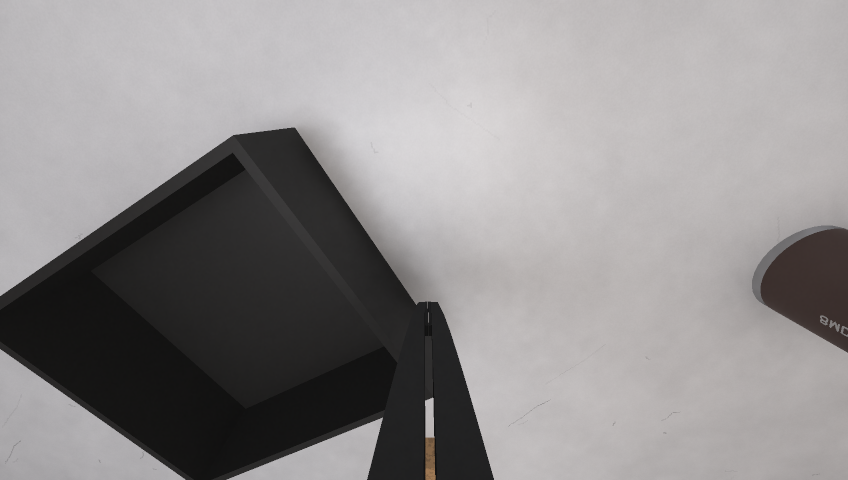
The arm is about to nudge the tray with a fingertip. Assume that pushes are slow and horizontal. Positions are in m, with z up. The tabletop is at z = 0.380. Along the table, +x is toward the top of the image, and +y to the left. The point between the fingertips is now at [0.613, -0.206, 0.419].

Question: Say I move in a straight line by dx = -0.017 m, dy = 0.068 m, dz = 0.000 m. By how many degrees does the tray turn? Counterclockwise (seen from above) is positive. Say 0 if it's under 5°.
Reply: 0

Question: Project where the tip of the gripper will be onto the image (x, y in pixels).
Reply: [283, 335]

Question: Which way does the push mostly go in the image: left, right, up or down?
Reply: left
